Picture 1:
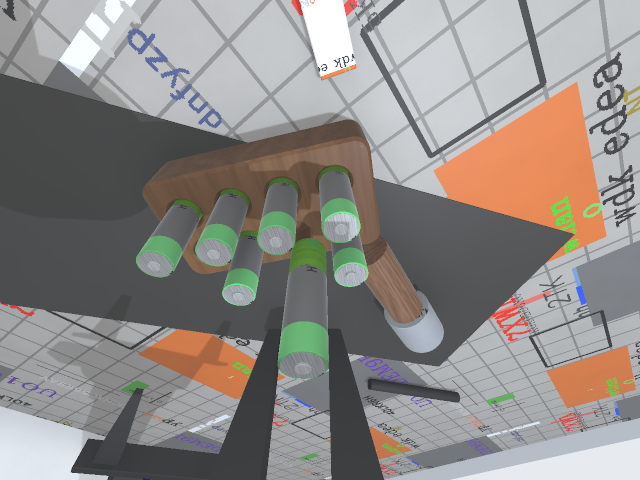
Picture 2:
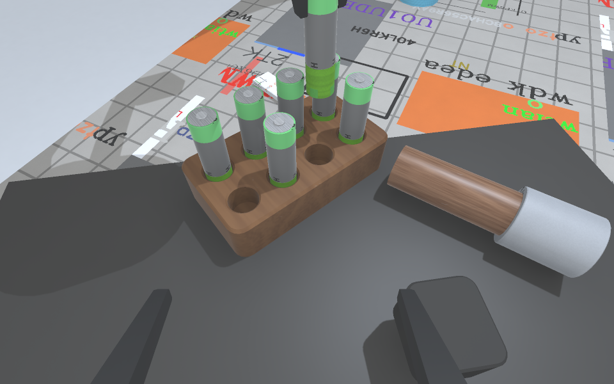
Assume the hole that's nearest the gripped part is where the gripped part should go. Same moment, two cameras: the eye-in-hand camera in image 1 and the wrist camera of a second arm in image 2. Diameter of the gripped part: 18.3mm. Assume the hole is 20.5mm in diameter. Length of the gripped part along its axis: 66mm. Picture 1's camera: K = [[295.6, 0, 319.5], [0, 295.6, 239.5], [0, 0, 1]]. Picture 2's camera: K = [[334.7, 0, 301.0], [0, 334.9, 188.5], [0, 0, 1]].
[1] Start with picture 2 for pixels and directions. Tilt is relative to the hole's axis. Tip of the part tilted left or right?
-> Right
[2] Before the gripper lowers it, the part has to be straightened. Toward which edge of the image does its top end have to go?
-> Right
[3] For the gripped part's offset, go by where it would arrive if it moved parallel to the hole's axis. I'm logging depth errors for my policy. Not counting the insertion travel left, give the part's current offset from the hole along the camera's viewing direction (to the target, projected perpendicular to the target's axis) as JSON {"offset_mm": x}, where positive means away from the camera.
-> {"offset_mm": 19.5}
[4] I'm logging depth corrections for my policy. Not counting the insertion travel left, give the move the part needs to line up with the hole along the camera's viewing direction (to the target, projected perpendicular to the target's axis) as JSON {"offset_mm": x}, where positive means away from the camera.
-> {"offset_mm": -19.5}
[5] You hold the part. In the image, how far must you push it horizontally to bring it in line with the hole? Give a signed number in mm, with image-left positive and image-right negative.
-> -1.5 mm
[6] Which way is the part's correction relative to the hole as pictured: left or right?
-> Right
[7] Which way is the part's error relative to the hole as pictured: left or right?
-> Left
